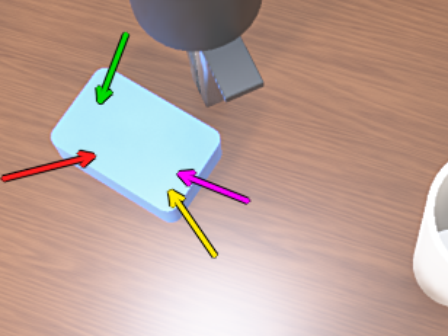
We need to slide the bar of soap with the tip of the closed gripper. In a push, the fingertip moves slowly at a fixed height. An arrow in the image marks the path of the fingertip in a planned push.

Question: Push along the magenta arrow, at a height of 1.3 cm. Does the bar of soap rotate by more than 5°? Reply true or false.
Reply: false
